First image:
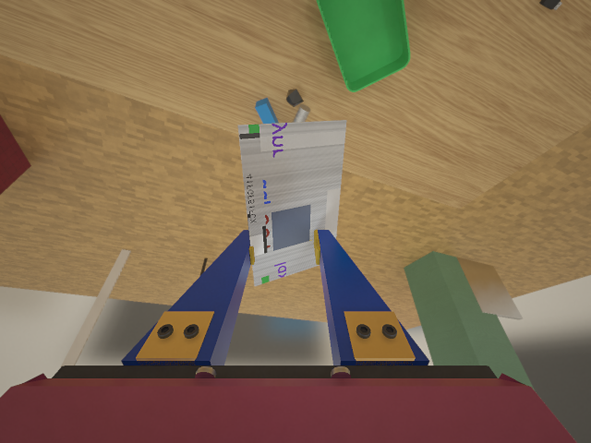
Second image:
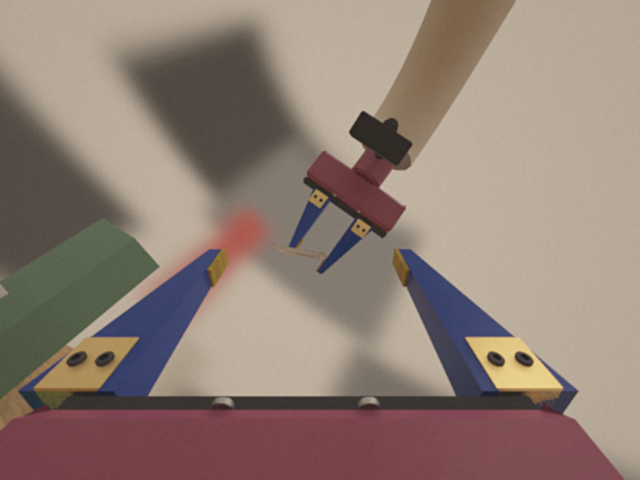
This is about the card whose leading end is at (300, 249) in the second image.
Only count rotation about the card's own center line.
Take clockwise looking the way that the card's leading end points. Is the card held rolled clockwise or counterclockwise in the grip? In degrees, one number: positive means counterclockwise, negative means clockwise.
-26

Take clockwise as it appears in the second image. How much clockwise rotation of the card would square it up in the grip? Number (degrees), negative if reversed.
26
